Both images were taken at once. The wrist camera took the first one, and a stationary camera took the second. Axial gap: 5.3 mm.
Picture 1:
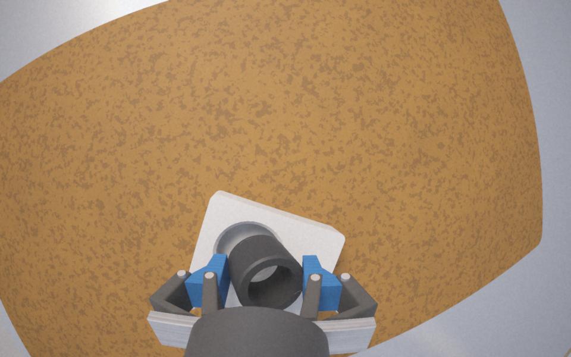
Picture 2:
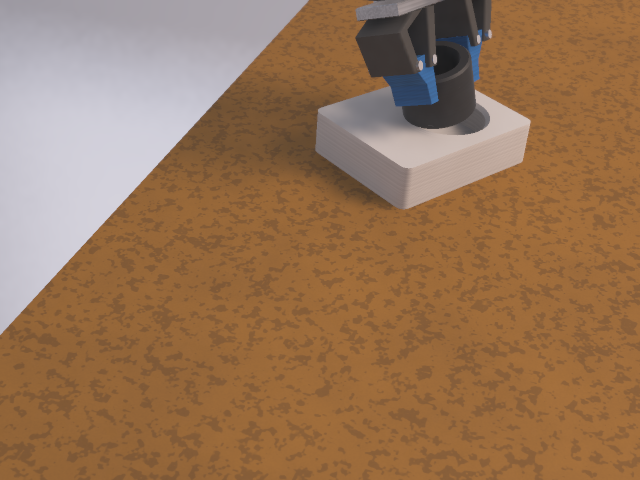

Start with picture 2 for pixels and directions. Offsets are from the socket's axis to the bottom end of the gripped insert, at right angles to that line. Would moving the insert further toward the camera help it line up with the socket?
No
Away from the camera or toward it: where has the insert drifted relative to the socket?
Toward it
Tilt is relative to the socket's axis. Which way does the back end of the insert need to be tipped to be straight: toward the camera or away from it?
The back end needs to be tipped away from the camera.
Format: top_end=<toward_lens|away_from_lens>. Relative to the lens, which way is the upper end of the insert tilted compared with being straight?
top_end=toward_lens
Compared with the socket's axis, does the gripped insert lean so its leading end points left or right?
right
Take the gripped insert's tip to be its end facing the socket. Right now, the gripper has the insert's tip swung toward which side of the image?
Right
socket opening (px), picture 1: (248, 256)
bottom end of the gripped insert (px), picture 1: (257, 263)
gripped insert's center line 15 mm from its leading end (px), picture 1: (265, 275)
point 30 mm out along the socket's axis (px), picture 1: (249, 275)
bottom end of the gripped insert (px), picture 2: (439, 106)
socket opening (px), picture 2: (446, 113)
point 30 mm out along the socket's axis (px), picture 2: (454, 60)
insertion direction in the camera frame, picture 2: [-0.06, 0.82, 0.57]
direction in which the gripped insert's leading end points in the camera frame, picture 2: [0.19, 0.73, 0.66]
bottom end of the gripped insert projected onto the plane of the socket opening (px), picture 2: (437, 115)
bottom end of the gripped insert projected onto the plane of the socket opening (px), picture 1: (257, 260)
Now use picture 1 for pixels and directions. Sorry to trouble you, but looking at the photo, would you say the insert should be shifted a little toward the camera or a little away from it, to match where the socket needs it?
toward
